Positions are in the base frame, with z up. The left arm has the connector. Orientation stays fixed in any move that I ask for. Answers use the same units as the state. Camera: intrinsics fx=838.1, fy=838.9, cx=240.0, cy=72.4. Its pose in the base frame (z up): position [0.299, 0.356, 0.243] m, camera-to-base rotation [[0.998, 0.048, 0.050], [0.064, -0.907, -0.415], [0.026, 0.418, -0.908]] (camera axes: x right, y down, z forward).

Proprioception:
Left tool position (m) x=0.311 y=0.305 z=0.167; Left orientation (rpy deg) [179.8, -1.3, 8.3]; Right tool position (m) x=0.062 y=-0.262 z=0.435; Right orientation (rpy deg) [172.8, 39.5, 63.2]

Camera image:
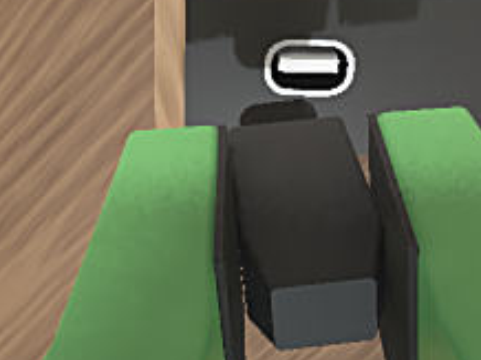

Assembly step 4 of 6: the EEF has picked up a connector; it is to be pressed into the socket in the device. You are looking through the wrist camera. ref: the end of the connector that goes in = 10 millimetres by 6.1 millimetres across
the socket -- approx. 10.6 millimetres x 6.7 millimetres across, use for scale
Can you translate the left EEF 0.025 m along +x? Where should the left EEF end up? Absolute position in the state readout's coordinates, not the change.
x=0.336 y=0.305 z=0.167
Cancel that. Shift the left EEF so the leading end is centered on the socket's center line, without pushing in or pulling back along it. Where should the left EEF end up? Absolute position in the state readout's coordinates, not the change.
x=0.316 y=0.309 z=0.167
